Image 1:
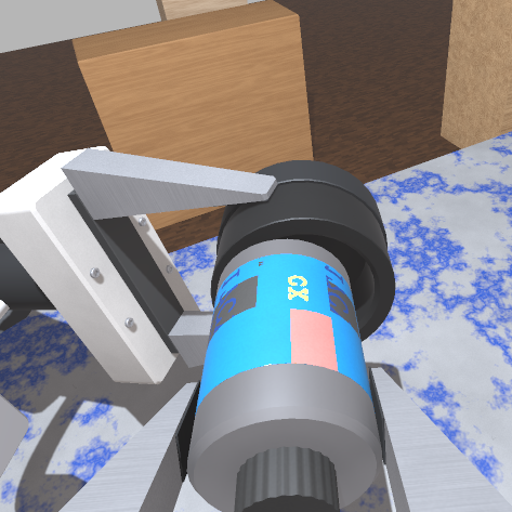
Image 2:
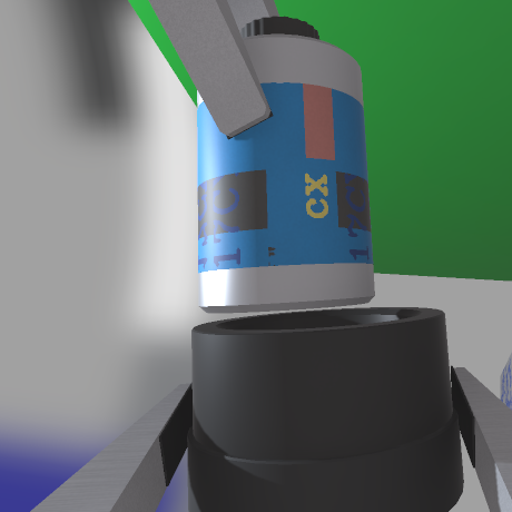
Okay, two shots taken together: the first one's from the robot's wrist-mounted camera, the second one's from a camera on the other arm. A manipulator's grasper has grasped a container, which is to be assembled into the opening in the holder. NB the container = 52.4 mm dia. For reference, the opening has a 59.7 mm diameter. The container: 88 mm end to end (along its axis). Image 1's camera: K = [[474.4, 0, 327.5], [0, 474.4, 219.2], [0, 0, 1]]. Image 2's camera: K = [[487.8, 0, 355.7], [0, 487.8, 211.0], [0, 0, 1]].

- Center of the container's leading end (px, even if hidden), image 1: (284, 290)
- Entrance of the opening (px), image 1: (304, 296)
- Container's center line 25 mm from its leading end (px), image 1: (285, 336)
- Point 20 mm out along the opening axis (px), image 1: (305, 331)
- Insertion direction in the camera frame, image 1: [-0.06, -0.53, 0.85]
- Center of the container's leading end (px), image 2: (289, 307)
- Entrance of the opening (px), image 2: (320, 317)
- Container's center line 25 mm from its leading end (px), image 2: (286, 225)
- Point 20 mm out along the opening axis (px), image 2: (317, 253)
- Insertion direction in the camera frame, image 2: [0.06, 0.99, -0.13]
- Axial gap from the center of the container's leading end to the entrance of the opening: 4.1 mm
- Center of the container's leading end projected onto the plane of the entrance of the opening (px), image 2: (289, 320)
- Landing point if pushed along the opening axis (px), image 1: (285, 283)
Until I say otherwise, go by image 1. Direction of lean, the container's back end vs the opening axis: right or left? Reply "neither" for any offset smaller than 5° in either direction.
neither
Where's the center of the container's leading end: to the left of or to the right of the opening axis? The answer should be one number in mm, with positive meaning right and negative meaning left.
-7.9
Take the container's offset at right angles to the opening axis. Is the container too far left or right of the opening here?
left
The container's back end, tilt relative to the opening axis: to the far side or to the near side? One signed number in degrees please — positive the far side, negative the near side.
0
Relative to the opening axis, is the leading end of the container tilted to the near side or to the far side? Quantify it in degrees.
0°
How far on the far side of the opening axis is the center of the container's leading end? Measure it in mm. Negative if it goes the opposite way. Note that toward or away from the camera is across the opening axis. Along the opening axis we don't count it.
-6.9
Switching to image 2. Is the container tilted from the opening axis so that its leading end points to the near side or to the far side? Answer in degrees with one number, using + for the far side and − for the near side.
-1
